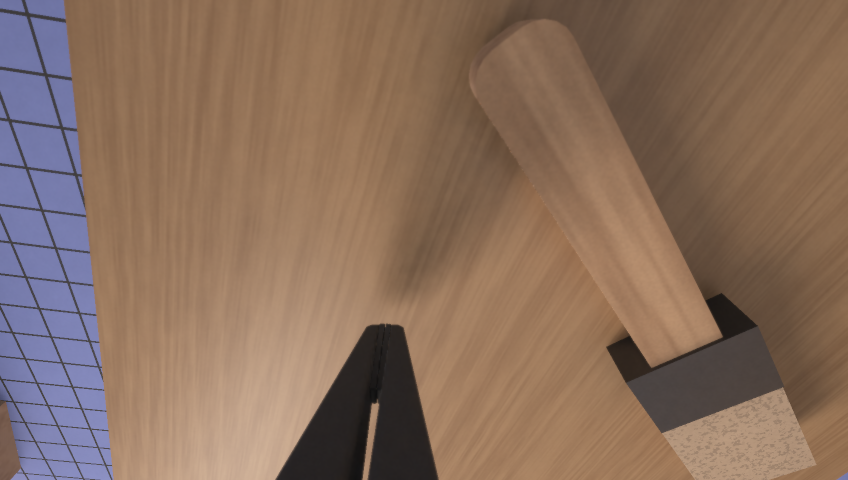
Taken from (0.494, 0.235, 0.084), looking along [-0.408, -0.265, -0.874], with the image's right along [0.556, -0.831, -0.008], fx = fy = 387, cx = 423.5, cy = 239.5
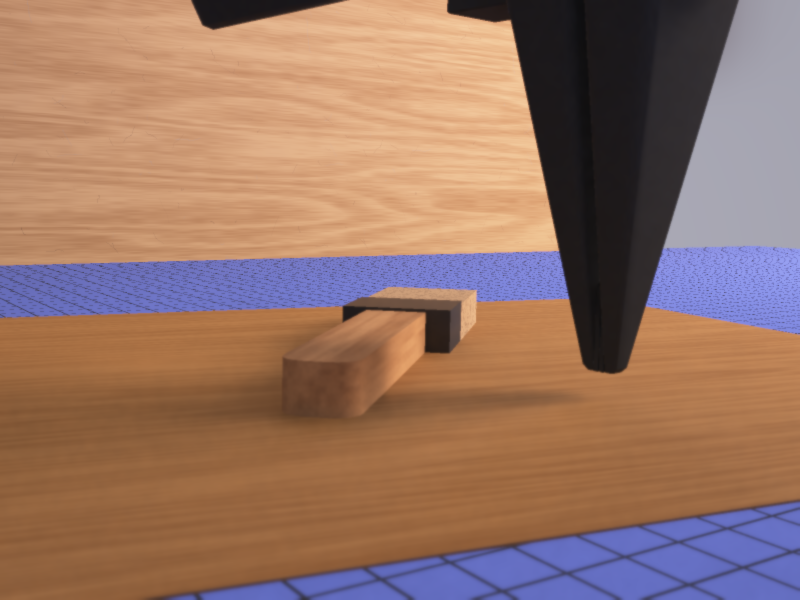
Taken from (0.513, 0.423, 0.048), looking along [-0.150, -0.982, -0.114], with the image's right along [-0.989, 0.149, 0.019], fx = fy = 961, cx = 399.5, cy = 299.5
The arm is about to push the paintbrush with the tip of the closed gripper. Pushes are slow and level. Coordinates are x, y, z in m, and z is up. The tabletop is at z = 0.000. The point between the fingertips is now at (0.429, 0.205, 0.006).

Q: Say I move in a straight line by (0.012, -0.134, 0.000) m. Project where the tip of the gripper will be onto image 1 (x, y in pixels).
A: (734, 474)

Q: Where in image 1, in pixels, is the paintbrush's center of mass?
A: (674, 339)

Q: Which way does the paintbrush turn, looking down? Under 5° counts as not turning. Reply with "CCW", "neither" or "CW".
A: CCW

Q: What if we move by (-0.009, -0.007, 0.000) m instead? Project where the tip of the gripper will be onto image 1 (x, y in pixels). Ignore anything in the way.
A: (391, 360)

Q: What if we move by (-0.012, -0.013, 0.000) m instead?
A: (403, 375)

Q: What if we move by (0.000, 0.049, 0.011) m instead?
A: (178, 267)
